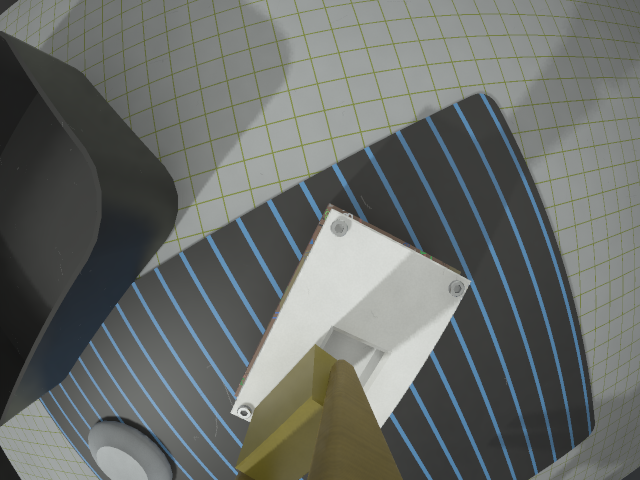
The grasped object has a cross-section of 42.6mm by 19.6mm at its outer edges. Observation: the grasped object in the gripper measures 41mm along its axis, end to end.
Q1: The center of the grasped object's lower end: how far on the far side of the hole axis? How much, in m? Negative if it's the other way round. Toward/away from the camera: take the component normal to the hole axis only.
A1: 0.001
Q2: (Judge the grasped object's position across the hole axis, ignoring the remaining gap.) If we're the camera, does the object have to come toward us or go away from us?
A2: toward us
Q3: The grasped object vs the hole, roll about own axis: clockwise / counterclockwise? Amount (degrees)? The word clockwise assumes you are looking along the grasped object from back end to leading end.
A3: clockwise, 13 degrees
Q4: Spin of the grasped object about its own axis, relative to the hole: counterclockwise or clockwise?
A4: clockwise
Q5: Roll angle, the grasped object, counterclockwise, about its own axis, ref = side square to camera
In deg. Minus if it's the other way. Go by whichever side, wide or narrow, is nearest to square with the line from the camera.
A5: -32
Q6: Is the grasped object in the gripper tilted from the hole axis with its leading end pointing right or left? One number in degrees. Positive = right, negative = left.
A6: 0
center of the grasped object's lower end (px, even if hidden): (301, 390)
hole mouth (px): (333, 387)
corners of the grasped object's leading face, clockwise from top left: (315, 345), (349, 369), (289, 428), (257, 407)
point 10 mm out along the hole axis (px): (334, 399)
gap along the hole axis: 0.001 m
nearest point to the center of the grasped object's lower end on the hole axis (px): (333, 389)
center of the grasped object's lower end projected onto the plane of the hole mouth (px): (301, 389)
